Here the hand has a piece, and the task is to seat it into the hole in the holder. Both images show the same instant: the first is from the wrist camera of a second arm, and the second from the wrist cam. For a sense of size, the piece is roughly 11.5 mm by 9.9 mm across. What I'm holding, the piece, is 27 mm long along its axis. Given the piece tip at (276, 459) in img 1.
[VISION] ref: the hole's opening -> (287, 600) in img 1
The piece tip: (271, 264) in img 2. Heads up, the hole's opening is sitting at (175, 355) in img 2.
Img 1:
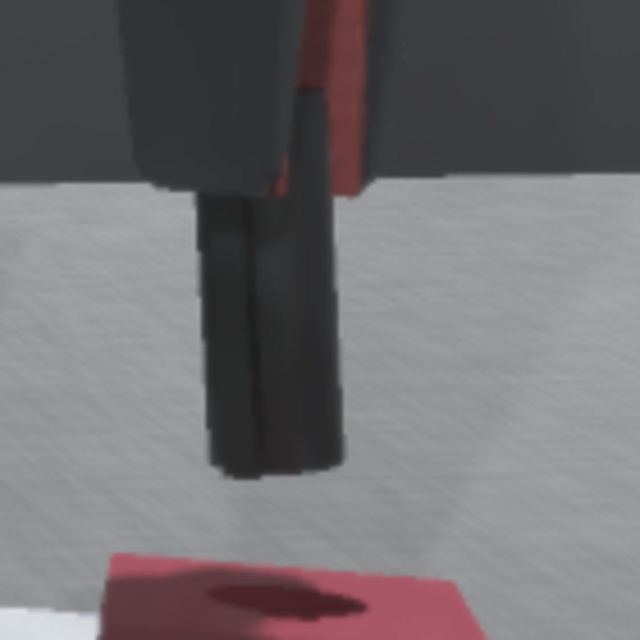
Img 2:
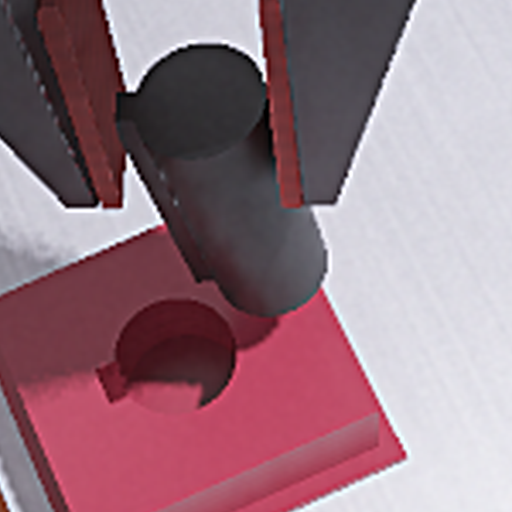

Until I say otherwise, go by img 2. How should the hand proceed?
Swing the piece's tail end 6.9° to the right and 4.1° nearer to the camera, pivoting on its tip. Turn it 25.4° anticlockwise, as seen from its tail end. Shift the piece 10.0 mm to the left and 2.8 mm nearer to the camera. Then guide it straight in.
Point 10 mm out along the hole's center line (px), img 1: (293, 457)
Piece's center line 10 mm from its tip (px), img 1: (269, 326)
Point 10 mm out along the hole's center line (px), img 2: (162, 313)
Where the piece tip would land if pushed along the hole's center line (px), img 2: (276, 302)
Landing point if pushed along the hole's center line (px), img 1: (271, 574)

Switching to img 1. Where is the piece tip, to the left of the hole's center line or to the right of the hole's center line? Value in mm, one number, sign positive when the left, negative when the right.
1.2

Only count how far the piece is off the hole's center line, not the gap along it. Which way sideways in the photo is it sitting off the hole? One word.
left
